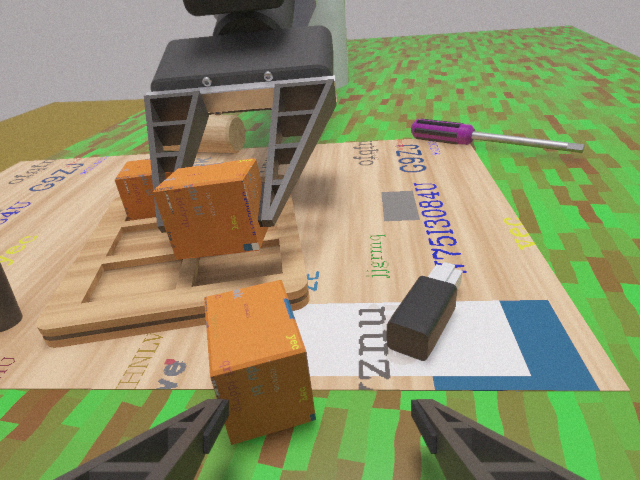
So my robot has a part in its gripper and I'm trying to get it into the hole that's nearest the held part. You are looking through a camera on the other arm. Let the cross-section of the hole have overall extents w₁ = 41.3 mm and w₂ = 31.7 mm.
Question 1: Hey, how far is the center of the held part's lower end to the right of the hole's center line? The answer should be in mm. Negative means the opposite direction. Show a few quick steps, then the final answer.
Leading end at (226, 241), hole at (238, 261)
Gap along the axis ≈ 14.6 mm
Pushed straight in, it lands at (232, 267)
Its miss has a component of 7.4 px to the left
Scale that way ≈ 2.14 px/mm
Offset = 7.4 / 2.14 = 3.5 mm
Answer: -3.5
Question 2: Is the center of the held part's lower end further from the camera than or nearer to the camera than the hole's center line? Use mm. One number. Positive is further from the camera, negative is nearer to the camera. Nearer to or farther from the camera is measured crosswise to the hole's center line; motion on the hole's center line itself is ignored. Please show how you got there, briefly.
Leading end at (226, 241), hole at (238, 261)
Gap along the axis ≈ 14.6 mm
Pushed straight in, it lands at (232, 267)
Its miss has a component of 5.1 px nearer to the camera
Scale that way ≈ 1.12 px/mm
Offset = 5.1 / 1.12 = 4.6 mm
Answer: -4.6
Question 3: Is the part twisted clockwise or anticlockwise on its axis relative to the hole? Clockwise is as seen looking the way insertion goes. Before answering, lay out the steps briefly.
Across its leading end, its midline runs from (189, 245) to (263, 237)
Matched to the hole, that would run from (187, 248) to (264, 233)
So it's rolled about 11° clockwise
Answer: clockwise
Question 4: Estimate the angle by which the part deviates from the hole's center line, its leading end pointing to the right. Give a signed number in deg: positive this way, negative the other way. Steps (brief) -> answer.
Leading end at (226, 241)
30 mm back along its center line: (208, 179)
If it were straight, that would be at (212, 180)
The difference has a component of 3.4 px to the left
At about 2.42 px/mm, that's 3.4 / 2.42 = 1.4 mm
Its top leans asin(1.4 / 30) = 3° that way, so its leading end points to the right
Answer: 3
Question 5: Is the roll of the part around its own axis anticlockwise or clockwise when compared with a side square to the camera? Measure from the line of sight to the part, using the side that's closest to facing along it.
clockwise
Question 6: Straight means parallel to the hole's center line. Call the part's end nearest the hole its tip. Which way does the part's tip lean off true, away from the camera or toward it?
Toward
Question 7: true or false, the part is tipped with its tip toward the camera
true
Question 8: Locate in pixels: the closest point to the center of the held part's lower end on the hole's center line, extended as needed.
(232, 235)
